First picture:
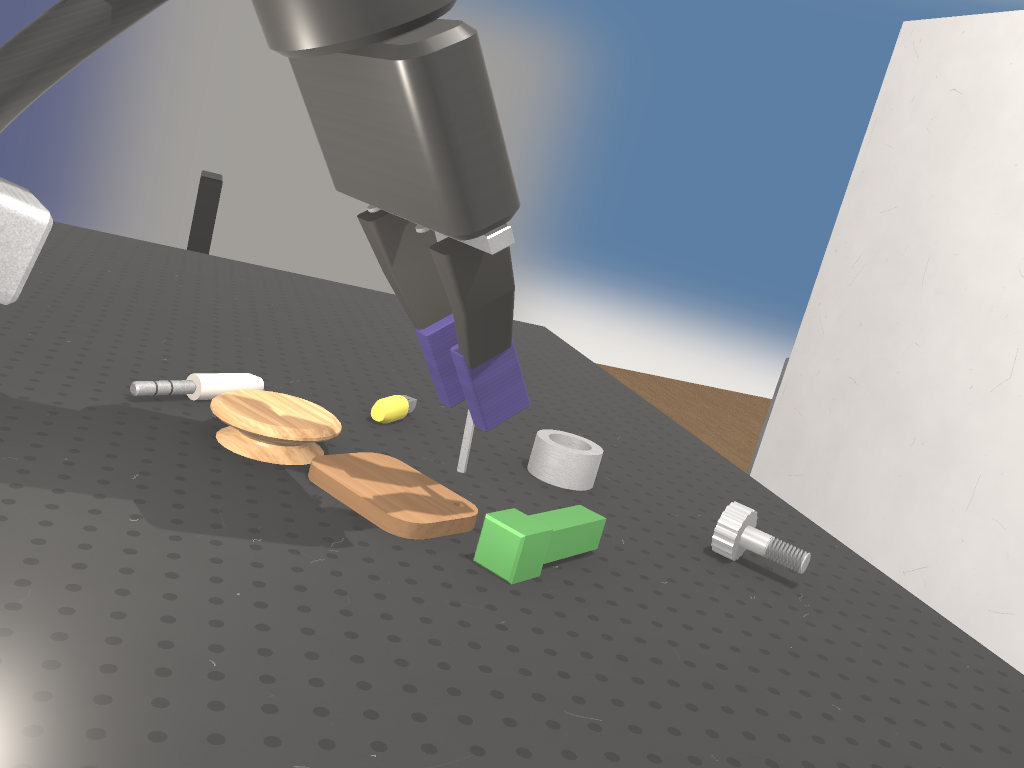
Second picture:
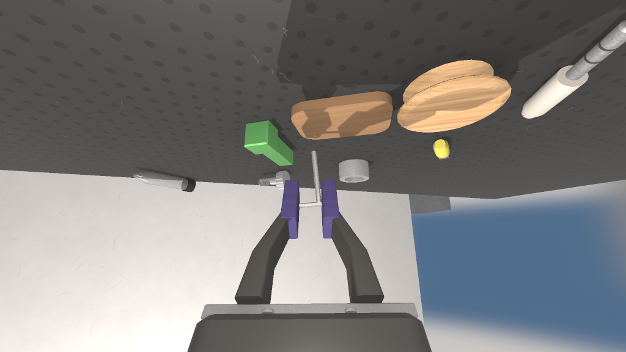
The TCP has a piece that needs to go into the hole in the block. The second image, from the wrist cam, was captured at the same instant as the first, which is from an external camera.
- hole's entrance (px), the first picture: [459, 504]
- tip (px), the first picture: [461, 471]
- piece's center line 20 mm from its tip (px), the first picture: [470, 422]
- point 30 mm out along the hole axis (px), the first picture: [478, 433]
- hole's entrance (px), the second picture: [314, 135]
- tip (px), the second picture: [313, 151]
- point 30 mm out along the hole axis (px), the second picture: [315, 172]
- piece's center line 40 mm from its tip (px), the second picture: [319, 204]
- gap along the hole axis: 14 mm
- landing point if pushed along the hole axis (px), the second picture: [313, 133]
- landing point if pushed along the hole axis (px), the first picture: [452, 505]
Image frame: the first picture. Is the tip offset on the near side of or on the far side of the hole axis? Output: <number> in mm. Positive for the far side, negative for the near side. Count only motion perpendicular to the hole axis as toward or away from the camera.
-3
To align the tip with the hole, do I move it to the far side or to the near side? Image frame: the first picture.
far side
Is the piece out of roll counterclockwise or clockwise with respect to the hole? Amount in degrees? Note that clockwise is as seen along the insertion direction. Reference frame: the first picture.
Hard to tell from this view: probably between 33 deg clockwise and 18 deg counterclockwise. I'd look again from closer, or from another side.
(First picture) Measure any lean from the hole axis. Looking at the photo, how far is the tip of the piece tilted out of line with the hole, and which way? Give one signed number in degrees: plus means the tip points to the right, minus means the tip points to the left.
4°
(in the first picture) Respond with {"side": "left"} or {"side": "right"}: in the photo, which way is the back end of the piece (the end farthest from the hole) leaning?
{"side": "left"}
